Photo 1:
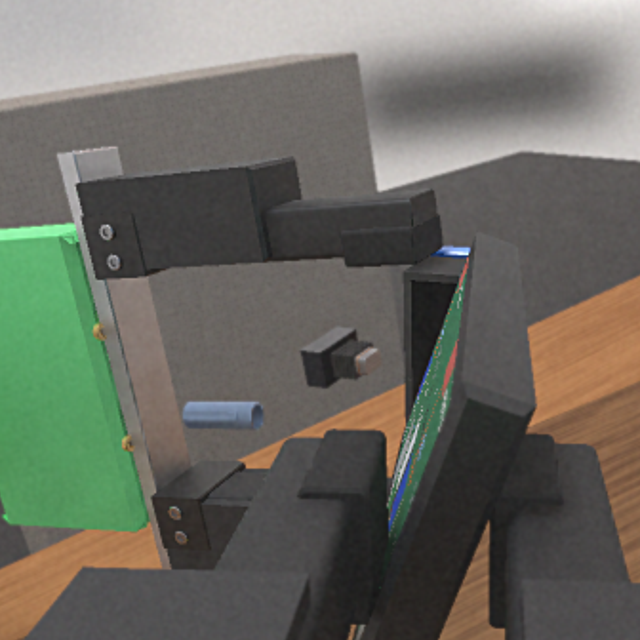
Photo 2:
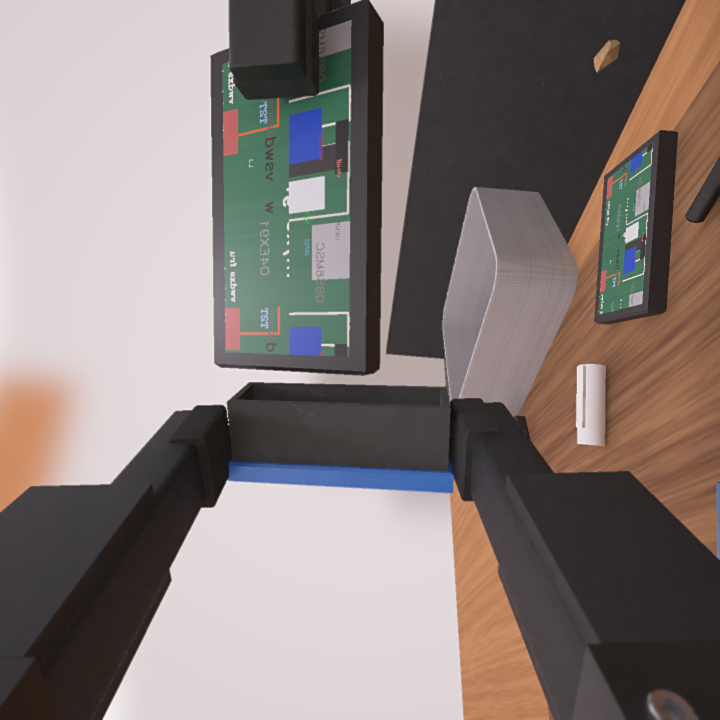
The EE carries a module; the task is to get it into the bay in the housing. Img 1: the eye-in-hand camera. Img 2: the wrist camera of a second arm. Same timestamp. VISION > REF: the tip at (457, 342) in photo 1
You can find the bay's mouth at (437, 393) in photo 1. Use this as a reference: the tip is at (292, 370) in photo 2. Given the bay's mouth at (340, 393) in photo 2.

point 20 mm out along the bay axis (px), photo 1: (413, 425)
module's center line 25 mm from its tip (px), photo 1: (452, 380)
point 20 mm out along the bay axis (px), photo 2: (337, 324)
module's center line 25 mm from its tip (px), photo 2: (292, 285)
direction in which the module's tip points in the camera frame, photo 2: [-0.01, 1.00, 0.06]
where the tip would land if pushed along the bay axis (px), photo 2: (293, 385)
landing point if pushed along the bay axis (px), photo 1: (462, 336)
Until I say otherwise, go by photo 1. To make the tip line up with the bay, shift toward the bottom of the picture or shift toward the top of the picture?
down
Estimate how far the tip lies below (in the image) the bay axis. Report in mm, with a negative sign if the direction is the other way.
-15
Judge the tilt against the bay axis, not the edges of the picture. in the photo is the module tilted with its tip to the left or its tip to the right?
left
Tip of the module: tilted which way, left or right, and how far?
12° to the left
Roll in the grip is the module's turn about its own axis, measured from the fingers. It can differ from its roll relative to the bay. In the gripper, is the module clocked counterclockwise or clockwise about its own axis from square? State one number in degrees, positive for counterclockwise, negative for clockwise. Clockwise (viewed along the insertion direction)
-19
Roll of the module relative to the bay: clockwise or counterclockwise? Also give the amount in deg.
19 deg clockwise
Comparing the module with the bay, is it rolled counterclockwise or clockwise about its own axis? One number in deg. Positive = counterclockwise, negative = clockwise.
-19
